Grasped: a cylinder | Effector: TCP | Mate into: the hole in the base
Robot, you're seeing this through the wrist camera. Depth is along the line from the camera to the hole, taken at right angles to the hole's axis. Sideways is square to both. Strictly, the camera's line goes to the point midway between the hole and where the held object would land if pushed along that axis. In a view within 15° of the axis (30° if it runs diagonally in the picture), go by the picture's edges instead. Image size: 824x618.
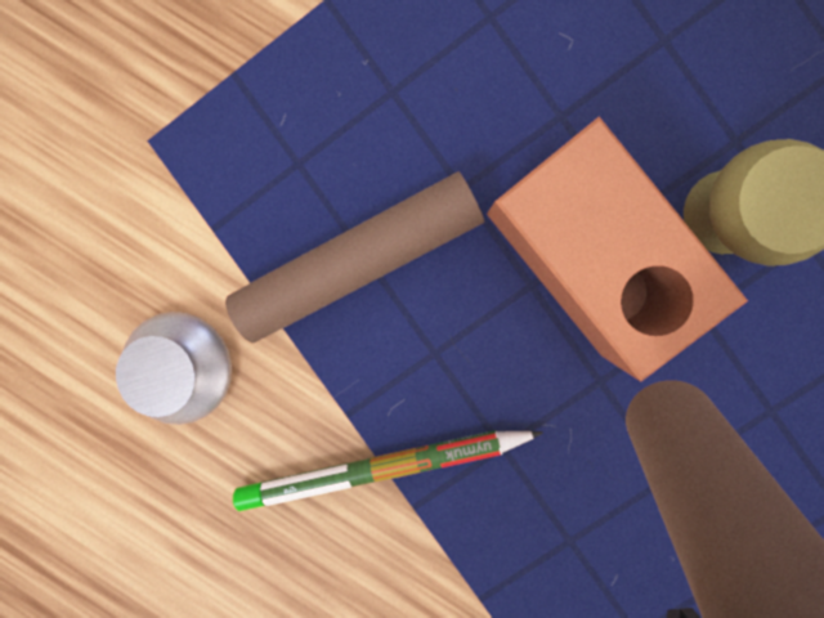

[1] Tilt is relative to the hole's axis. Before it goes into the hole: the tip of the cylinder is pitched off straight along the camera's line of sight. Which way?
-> Away from the lens
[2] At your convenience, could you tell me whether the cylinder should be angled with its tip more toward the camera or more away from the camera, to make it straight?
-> Toward
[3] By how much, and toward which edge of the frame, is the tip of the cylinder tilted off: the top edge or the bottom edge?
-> 11° toward the top edge
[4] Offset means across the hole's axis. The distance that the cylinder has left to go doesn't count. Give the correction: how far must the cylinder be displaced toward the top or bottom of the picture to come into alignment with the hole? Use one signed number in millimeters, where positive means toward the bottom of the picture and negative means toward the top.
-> -28.7 mm
